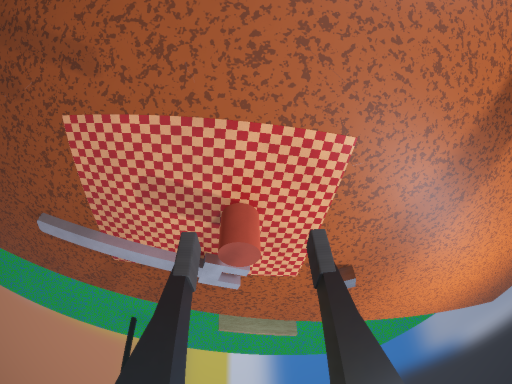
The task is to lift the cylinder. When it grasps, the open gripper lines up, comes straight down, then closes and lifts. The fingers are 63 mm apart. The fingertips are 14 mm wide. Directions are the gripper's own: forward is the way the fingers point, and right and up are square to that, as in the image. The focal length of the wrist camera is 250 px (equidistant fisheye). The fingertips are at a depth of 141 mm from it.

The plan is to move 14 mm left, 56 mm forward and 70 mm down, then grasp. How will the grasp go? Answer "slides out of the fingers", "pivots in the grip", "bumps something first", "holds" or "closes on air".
holds
